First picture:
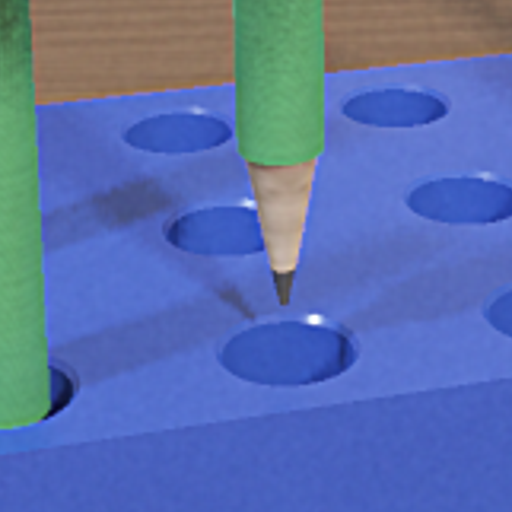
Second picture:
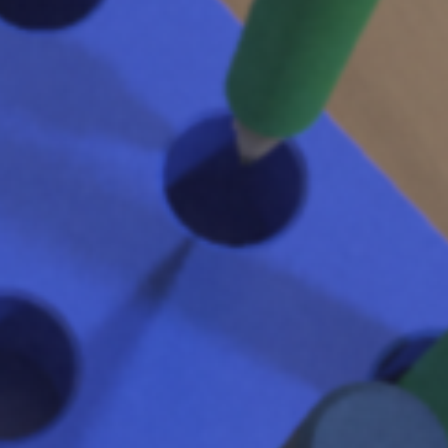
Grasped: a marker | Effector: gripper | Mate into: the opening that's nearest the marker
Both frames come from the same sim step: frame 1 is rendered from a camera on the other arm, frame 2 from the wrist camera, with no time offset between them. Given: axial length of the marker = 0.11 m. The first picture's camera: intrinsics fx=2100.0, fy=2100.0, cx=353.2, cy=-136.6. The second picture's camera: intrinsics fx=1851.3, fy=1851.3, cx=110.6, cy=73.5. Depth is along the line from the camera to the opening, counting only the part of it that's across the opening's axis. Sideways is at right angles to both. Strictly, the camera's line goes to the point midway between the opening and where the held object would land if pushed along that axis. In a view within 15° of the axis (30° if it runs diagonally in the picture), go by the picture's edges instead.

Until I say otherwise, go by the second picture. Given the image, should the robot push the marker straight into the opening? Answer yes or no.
Yes. It's lined up and straight, so guide it straight in.
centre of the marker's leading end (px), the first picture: [284, 304]
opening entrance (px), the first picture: [287, 348]
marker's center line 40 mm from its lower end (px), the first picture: [278, 18]
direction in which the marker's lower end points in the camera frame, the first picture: [0.01, 0.96, 0.27]
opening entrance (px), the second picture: [233, 178]
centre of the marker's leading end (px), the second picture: [245, 160]
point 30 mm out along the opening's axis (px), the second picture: [273, 82]
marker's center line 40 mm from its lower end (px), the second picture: [304, 23]
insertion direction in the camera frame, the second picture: [-0.09, 0.40, 0.91]
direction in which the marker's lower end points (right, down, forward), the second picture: [-0.08, 0.39, 0.92]
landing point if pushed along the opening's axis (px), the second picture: [236, 180]
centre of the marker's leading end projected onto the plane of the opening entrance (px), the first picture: [284, 349]
